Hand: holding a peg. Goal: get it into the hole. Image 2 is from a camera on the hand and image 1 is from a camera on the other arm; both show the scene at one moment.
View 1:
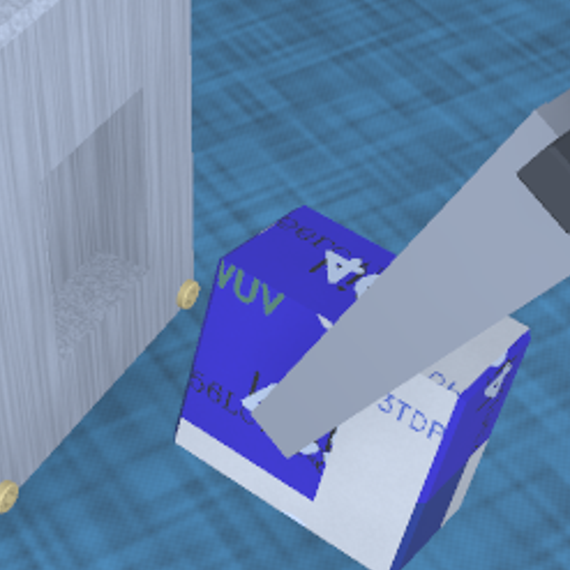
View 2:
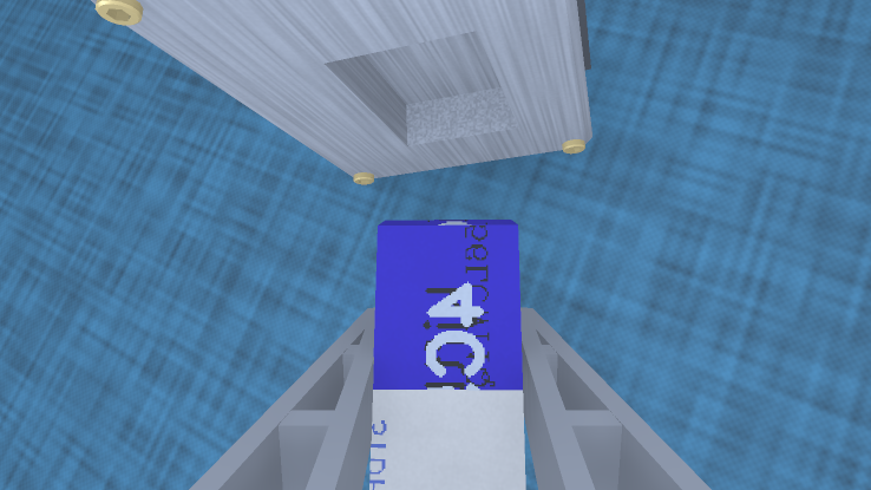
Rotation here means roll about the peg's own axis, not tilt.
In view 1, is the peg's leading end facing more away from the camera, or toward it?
Away
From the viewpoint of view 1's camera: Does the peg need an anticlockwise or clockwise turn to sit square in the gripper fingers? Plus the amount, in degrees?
Clockwise, 2 degrees
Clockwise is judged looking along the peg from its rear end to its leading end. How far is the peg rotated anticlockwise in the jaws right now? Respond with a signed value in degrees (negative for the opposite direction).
+2
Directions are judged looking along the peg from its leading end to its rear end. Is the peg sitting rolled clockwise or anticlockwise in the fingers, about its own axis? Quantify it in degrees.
Clockwise, 2 degrees
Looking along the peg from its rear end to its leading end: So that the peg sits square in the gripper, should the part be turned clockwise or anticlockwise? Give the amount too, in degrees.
Clockwise, 2 degrees
